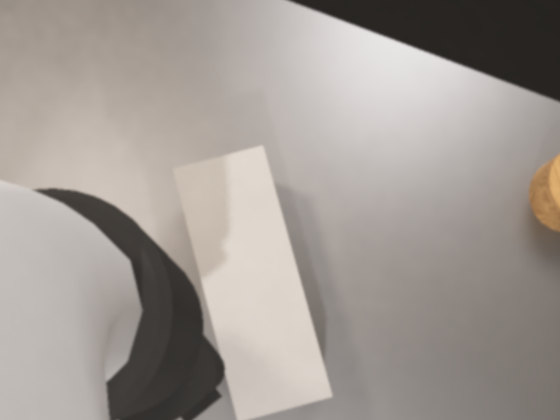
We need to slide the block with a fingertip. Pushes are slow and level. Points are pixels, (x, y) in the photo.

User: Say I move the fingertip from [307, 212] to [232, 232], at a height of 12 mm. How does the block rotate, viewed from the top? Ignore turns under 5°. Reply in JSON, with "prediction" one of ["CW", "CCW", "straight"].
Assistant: {"prediction": "CCW"}

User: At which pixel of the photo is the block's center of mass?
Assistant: [252, 287]

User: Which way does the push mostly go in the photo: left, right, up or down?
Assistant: left
